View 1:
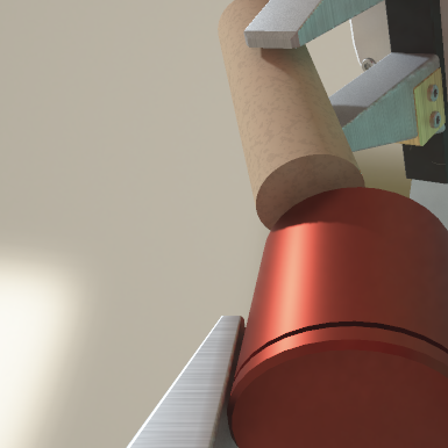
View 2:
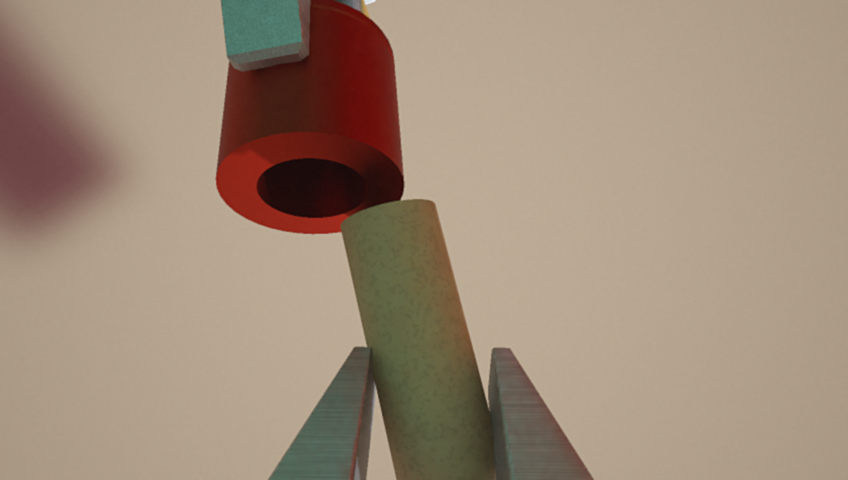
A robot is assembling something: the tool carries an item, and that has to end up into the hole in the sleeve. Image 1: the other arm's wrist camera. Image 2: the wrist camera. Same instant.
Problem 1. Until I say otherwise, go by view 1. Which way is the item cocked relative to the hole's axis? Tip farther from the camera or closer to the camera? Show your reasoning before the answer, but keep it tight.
Tip at (311, 198)
50 mm back along its center line: (265, 56)
If it were straight, that would be at (329, 76)
The difference has a component of 18.3 px closer to the camera
At about 3.95 px/mm, that's 18.3 / 3.95 = 4.6 mm
Its tail end leans asin(4.6 / 50) = 5° that way, so its tip points farther from the camera
Answer: Farther
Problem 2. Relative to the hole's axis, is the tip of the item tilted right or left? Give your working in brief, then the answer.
Tip at (311, 198)
50 mm back along its center line: (265, 56)
If it were straight, that would be at (329, 76)
The difference has a component of 63.7 px left
At about 4.29 px/mm, that's 63.7 / 4.29 = 14.8 mm
Its tail end leans asin(14.8 / 50) = 17° that way, so its tip points right
Answer: Right
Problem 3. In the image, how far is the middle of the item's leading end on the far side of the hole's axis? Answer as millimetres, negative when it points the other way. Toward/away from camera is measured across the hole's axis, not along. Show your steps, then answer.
View 1: tip at (311, 198), hole at (359, 266)
View 2: tip at (388, 216), hole at (313, 190)
Let g be the gap along the axis, d the offset away from view 1's camera, and s the offset to the right in view 1
s ≈ -9.2 mm
In view 1 it looks 11.1 mm out along the axis: 0.67 g - 0.74 d - 0.05 s = 11.1
In view 2 it looks 4.6 mm out along the axis: 0.84 g + 0.23 d - 0.5 s = 4.6
Solving: g = 3.2 mm, d = -11.5 mm
Answer: -11.5
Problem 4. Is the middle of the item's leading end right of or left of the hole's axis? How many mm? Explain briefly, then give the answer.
Tip at (311, 198), hole at (359, 266)
Gap along the axis ≈ 3.1 mm
Pushed straight in, it lands at (310, 209)
Its miss has a component of 54.0 px left
Scale that way ≈ 5.84 px/mm
Offset = 54.0 / 5.84 = 9.2 mm
Answer: Left, 9.2 mm
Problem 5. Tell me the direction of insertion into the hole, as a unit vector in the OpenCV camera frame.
[-0.03, 0.54, -0.84]
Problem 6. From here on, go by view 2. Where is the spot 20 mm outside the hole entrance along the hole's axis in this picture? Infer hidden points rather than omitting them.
(311, 290)
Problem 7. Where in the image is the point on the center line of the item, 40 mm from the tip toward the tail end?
(438, 425)
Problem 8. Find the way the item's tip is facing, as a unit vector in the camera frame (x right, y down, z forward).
[-0.24, -0.95, 0.19]
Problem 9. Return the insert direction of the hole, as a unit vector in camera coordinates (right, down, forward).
[-0.08, -0.88, 0.46]
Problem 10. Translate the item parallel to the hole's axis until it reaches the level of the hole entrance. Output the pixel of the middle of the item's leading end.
(387, 202)
